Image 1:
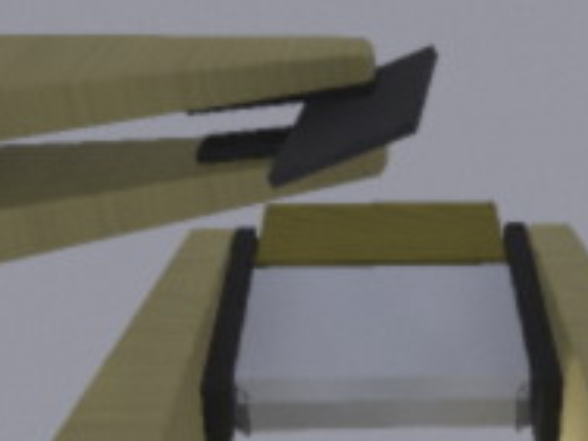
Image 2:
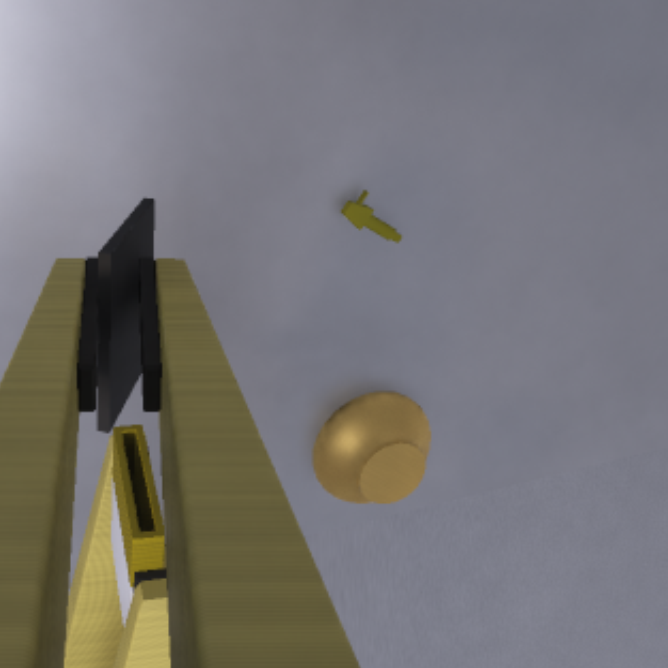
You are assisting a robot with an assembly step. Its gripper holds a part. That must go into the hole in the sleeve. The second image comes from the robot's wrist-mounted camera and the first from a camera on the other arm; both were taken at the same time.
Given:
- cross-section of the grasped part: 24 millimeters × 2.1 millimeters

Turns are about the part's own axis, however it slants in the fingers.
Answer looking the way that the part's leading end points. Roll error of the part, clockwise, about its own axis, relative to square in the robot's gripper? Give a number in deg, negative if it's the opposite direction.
+18

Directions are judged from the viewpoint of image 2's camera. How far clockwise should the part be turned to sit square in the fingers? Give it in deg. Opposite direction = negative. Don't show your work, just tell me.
-18

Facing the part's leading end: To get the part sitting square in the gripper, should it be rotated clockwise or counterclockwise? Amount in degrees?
18° clockwise

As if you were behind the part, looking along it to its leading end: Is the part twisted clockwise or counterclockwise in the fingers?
Clockwise
